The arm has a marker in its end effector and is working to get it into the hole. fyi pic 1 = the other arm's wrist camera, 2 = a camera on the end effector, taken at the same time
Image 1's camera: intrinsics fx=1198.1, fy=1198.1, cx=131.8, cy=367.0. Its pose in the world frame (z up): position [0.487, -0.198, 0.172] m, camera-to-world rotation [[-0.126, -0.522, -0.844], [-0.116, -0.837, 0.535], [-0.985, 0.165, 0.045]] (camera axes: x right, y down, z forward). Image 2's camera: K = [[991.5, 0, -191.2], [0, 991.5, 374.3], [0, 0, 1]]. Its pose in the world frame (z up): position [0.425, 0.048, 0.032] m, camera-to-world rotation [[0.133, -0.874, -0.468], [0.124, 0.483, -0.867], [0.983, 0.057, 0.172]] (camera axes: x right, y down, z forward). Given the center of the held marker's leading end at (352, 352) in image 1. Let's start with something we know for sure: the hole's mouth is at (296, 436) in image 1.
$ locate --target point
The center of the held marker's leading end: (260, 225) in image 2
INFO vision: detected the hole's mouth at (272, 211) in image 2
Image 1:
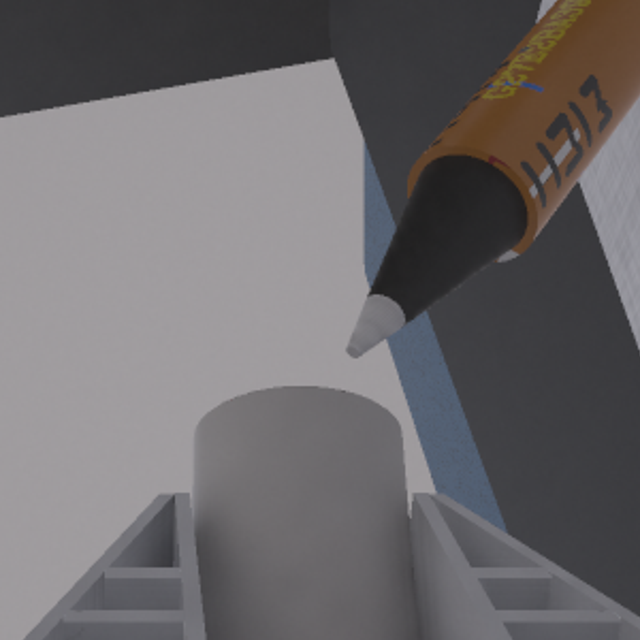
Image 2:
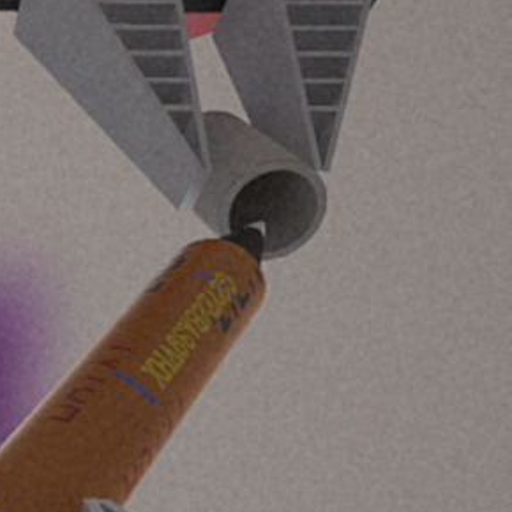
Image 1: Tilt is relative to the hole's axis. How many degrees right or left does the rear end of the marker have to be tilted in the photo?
32.3° left.

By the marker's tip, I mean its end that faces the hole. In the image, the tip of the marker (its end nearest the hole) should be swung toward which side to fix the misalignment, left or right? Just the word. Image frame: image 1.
right

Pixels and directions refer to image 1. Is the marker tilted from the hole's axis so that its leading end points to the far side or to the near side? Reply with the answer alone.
Near side

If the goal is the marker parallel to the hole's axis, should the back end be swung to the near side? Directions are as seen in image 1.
Yes
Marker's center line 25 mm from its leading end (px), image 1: (454, 226)
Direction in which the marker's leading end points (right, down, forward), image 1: [-0.59, 0.63, -0.50]
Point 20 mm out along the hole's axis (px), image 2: (311, 245)
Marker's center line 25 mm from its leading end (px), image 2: (221, 274)
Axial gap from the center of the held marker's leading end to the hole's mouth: 10.7 mm
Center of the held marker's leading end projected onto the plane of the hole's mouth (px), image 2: (241, 208)
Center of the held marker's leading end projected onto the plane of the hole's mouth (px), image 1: (357, 435)
